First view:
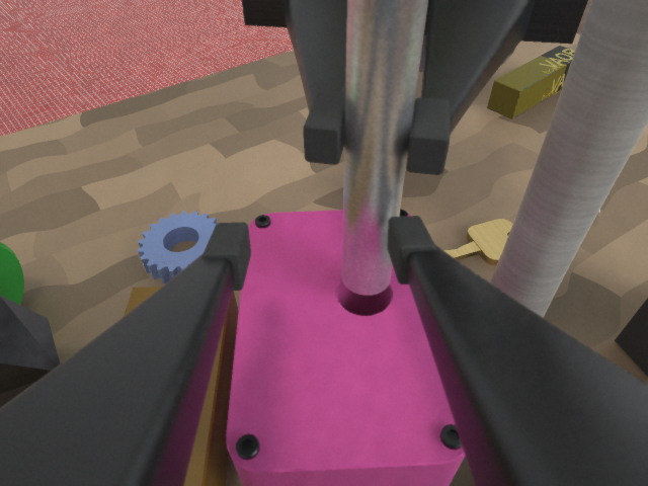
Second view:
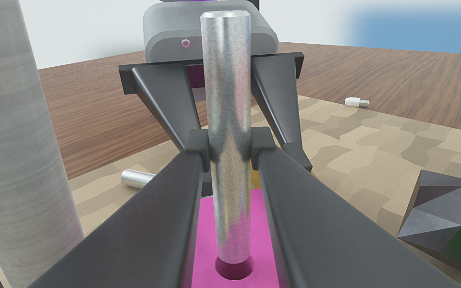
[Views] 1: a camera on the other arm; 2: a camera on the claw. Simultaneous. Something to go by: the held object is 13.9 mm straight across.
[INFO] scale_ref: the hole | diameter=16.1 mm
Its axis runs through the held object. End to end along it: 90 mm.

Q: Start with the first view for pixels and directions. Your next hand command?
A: It's lined up and straight, so slide it straight in.
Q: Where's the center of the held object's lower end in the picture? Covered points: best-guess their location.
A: x=365, y=278
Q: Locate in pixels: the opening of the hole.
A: x=363, y=292
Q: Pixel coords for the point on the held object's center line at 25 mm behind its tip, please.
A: x=371, y=212
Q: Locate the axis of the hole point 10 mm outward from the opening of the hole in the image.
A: x=365, y=270
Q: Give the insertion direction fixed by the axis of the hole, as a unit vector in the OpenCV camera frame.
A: [0.02, 0.70, 0.72]
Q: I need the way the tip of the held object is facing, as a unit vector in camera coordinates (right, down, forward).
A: [0.02, 0.70, 0.71]
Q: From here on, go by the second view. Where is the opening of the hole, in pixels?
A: x=234, y=263
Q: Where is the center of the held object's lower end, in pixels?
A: x=233, y=251
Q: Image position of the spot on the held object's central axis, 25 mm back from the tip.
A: x=232, y=202
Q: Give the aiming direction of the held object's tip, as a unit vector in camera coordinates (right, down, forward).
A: [0.03, 0.89, 0.45]
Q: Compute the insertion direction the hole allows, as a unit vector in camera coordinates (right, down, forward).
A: [0.03, 0.90, 0.44]
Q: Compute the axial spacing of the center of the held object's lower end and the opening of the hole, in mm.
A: 6.6
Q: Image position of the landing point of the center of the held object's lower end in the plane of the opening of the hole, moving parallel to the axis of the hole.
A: x=234, y=263
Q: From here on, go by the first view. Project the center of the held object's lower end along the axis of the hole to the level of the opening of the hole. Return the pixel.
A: x=364, y=292
